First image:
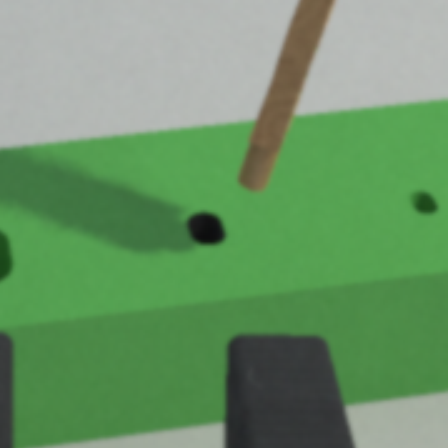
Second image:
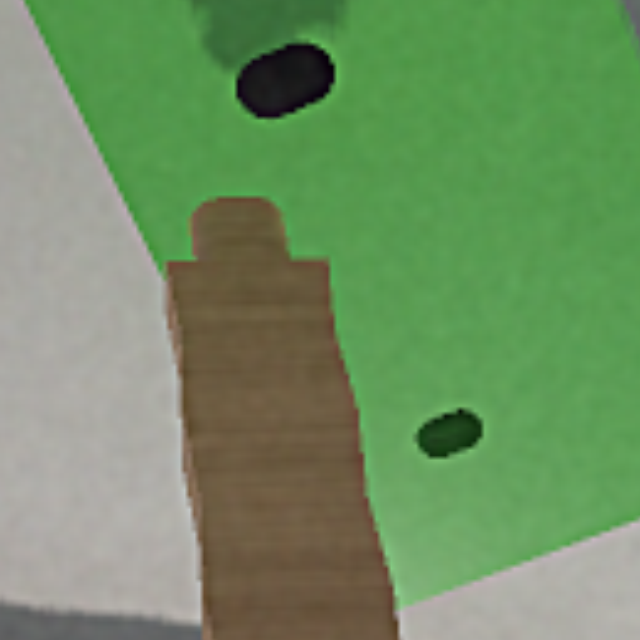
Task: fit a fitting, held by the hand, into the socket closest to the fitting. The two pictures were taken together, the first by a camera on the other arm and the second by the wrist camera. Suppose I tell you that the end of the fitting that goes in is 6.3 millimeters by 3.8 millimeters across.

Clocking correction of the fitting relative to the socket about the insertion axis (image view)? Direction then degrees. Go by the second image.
CCW 26.2 deg
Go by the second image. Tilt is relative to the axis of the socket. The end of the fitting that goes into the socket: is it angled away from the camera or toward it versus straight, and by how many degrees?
Toward the camera, 13.1°
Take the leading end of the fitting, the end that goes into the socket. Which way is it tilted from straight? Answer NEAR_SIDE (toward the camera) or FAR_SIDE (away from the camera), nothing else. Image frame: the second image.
NEAR_SIDE
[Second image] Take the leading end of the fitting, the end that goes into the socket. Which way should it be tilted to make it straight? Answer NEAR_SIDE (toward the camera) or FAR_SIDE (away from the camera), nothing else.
FAR_SIDE
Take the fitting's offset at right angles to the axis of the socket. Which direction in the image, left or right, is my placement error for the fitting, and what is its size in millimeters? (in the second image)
Left, 2 mm
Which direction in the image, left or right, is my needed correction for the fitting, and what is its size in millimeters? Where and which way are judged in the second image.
Right, 2 mm
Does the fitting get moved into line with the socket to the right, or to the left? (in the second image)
right
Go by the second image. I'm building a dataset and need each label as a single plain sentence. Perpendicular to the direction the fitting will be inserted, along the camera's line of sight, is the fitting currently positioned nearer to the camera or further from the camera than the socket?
It is positioned further from the camera.
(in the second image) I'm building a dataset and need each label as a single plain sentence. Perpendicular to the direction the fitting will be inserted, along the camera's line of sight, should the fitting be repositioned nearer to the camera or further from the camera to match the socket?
It should be repositioned nearer to the camera.
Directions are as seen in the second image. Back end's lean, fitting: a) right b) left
a
